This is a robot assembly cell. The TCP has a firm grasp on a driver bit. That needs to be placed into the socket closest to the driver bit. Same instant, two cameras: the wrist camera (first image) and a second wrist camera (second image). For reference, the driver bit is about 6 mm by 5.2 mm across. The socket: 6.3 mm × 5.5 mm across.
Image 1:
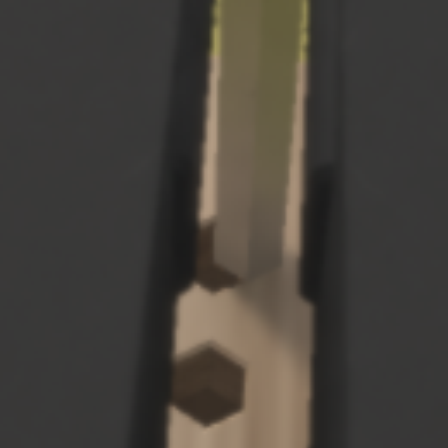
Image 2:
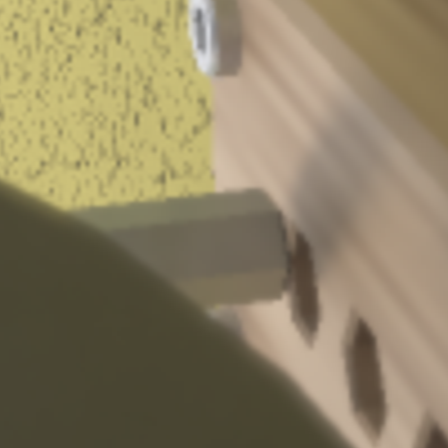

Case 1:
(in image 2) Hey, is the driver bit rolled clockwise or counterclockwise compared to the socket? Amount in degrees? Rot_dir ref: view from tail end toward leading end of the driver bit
Clockwise, 1 degree
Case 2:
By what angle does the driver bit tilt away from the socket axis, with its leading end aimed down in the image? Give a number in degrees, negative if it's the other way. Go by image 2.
-1
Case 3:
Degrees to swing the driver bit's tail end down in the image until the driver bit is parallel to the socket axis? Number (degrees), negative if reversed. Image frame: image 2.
-1
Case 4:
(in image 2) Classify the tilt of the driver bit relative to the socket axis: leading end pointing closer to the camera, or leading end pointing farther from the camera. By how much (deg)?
0 degrees
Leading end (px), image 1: (248, 248)
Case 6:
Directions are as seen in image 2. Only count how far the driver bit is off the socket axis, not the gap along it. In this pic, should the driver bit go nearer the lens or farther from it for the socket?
Farther
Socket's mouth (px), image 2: (300, 284)
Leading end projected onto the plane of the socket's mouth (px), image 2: (300, 240)
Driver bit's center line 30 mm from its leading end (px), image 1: (260, 22)
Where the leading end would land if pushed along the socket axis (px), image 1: (247, 256)
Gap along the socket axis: 1.2 mm
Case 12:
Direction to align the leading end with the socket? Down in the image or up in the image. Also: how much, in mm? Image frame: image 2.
Down, 2.3 mm
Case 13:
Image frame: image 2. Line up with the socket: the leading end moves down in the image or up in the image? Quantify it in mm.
Down, 2.3 mm
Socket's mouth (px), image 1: (215, 254)
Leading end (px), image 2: (277, 242)
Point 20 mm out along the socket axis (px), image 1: (224, 111)
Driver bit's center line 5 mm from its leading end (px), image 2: (184, 253)
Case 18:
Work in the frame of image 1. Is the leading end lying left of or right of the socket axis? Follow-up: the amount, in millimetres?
Right, 2.5 mm
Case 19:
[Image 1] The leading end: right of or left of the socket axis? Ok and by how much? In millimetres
Right, 2.5 mm
